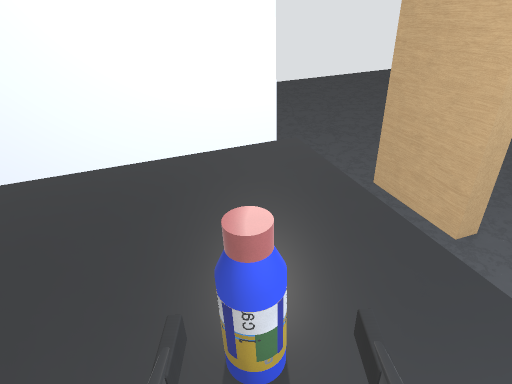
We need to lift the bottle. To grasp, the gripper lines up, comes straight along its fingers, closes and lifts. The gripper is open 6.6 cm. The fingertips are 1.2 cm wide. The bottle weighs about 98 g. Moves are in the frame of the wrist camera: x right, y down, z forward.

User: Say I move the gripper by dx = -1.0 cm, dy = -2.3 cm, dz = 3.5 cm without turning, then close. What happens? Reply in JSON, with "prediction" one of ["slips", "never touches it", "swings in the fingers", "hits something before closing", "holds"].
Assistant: {"prediction": "never touches it"}
